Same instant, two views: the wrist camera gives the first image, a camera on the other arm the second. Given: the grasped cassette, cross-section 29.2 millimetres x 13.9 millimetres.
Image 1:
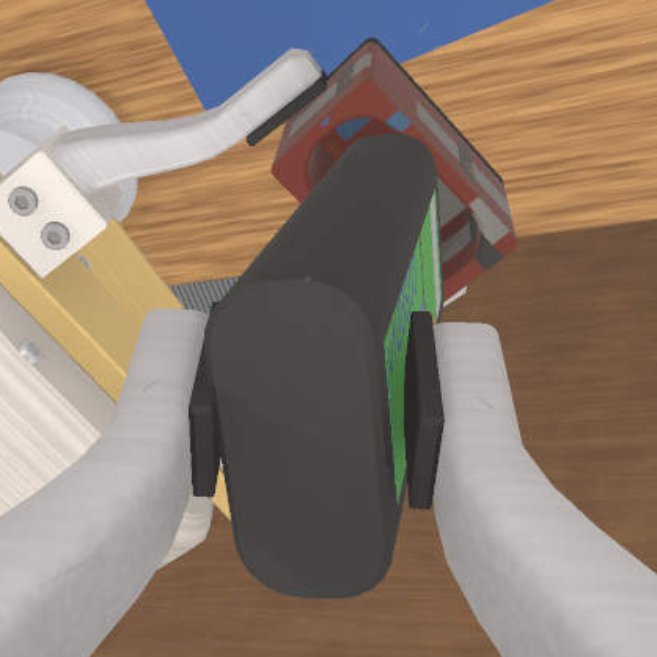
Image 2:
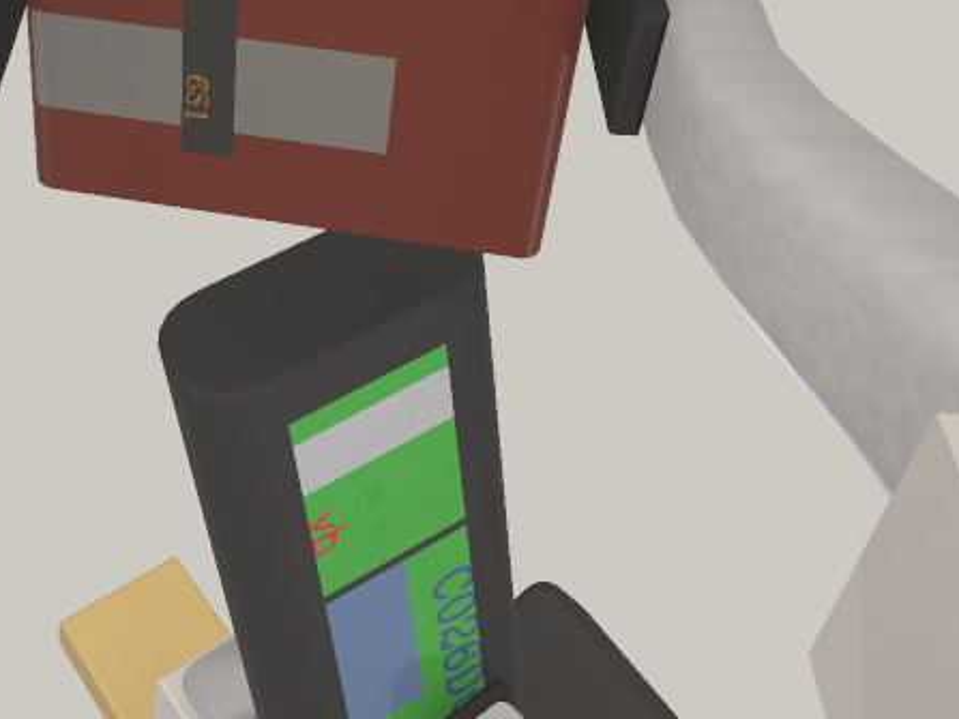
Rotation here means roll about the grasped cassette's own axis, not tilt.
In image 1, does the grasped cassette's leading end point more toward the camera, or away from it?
Away
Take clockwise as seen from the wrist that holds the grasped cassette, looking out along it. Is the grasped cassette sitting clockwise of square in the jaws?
No
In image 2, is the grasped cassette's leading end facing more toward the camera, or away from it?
Toward
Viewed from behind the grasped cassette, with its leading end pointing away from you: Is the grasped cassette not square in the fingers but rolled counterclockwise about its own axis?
Yes
